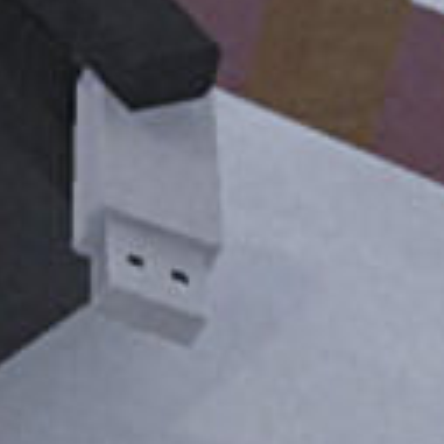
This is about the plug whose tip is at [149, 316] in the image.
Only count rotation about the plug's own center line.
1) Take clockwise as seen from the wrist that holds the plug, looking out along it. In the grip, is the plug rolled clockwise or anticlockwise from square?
Anticlockwise
